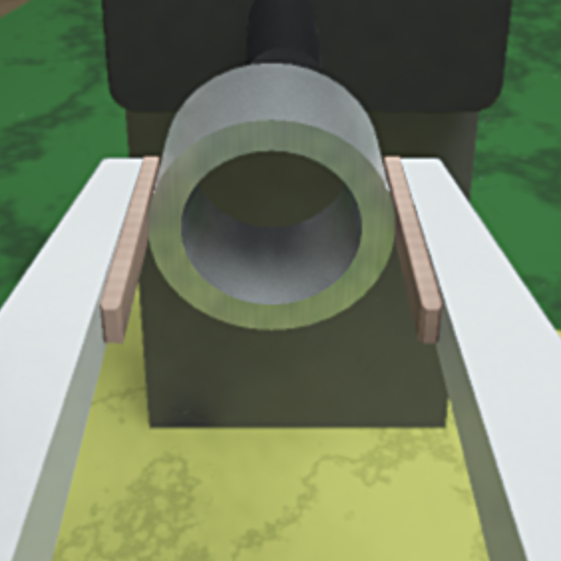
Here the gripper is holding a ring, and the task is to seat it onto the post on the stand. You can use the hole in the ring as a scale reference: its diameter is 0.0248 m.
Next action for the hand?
It's lined up and straight, so guide it straight on.
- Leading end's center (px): x=271, y=161
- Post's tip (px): x=283, y=85
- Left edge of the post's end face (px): x=243, y=85
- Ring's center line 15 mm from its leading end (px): x=271, y=213
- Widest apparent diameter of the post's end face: 81 px
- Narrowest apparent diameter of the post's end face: 73 px
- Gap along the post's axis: 24 mm
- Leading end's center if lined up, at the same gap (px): x=285, y=149
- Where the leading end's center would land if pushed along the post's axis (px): x=272, y=96
